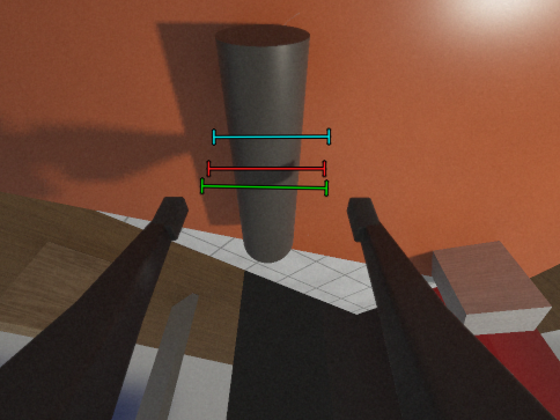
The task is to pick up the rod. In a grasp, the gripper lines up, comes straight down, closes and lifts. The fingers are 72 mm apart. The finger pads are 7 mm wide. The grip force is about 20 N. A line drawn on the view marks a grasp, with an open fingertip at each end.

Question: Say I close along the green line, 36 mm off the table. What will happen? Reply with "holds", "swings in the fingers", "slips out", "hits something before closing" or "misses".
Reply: slips out
